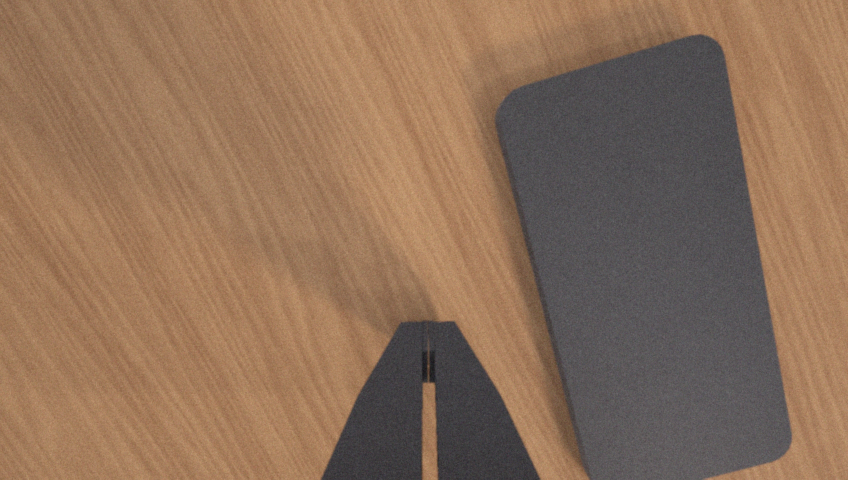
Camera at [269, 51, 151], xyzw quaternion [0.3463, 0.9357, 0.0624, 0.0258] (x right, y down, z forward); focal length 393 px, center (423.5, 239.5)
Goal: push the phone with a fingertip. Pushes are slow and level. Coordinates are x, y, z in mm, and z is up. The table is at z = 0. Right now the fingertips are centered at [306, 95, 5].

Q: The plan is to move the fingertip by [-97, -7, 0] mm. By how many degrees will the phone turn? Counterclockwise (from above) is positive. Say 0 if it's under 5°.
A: -31
